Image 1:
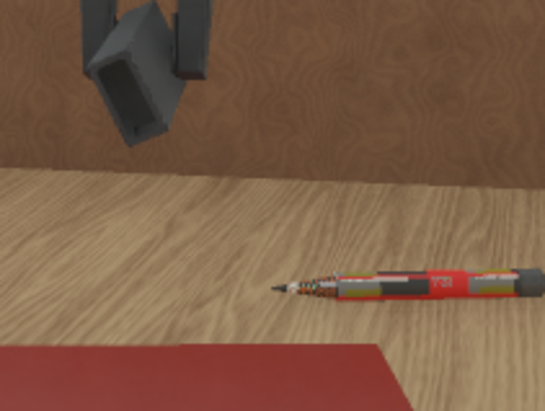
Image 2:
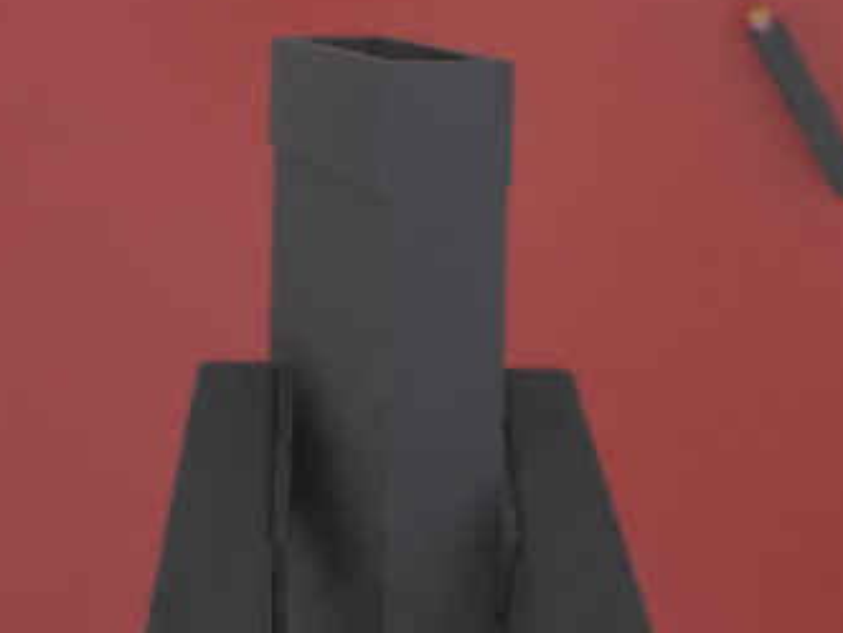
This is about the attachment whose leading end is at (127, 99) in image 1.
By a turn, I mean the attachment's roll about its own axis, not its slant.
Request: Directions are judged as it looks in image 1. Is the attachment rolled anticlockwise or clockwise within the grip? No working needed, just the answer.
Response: anticlockwise
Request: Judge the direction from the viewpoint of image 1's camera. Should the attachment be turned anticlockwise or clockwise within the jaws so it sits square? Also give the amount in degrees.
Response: clockwise, 24 degrees
